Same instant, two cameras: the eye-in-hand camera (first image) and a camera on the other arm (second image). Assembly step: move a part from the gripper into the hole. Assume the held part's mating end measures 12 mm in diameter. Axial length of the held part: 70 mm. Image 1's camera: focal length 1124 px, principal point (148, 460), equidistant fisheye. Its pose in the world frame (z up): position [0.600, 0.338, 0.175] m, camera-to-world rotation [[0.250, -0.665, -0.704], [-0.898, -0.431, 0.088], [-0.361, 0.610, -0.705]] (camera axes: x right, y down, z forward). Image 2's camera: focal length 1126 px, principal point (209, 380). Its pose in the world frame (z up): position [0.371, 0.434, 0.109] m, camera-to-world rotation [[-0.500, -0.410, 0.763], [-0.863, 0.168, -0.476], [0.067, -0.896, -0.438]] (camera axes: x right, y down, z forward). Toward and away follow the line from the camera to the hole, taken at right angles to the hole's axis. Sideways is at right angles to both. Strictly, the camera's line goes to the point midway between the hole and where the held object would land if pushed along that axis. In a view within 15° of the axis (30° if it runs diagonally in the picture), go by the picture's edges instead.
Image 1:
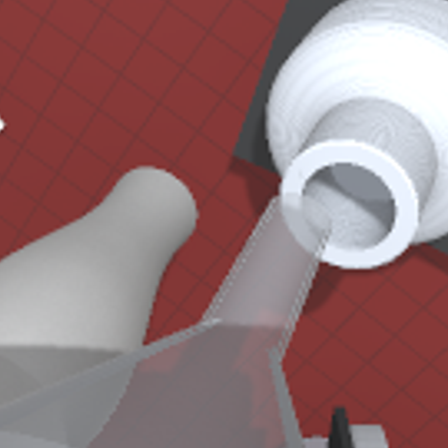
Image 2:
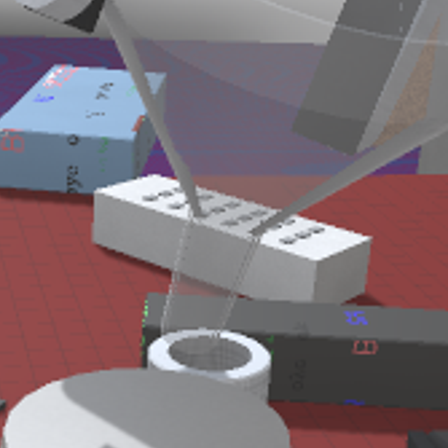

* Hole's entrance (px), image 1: (347, 207)
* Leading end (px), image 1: (300, 216)
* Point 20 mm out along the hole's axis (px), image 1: (314, 272)
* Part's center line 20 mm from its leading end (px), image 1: (250, 320)
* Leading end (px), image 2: (188, 333)
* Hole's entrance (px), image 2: (210, 353)
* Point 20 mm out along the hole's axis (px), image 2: (218, 241)
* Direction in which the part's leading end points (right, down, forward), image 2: [-0.25, 0.70, 0.67]
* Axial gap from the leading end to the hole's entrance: 5.2 mm
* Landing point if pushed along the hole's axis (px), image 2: (187, 362)
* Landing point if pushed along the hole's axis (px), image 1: (309, 201)

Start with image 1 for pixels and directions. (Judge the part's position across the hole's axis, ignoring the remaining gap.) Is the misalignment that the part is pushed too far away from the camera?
Yes

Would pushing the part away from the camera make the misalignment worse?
Yes

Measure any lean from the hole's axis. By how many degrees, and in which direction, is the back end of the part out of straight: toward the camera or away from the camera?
20°, away from the camera

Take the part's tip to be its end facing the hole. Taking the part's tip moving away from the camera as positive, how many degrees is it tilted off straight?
-20°

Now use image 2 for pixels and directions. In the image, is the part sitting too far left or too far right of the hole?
Left

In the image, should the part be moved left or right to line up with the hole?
Right
